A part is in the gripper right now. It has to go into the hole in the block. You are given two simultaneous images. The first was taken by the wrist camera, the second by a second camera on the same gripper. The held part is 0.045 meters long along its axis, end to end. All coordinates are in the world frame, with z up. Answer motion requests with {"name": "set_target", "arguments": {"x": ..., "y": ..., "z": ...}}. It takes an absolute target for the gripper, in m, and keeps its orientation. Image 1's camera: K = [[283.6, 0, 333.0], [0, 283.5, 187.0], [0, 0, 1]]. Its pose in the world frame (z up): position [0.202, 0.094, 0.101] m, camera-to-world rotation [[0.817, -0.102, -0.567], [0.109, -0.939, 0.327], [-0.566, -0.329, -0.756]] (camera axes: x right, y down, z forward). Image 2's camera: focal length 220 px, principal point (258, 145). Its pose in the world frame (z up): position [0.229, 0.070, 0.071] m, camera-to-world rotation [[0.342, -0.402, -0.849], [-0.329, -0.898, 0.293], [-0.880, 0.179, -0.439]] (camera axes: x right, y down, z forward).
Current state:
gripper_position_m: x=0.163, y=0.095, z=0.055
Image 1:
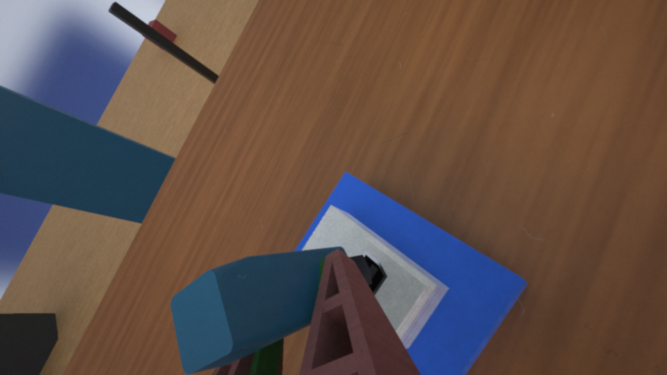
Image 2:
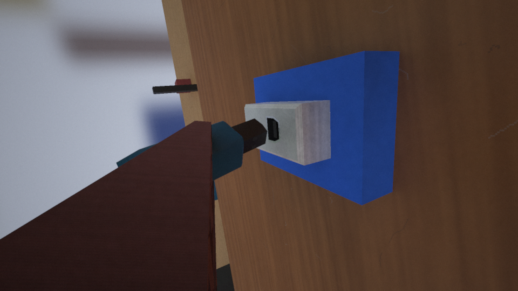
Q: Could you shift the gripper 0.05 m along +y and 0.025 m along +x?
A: {"name": "set_target", "arguments": {"x": 0.188, "y": 0.145, "z": 0.055}}

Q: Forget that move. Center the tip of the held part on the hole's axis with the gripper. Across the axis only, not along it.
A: {"name": "set_target", "arguments": {"x": 0.163, "y": 0.095, "z": 0.055}}
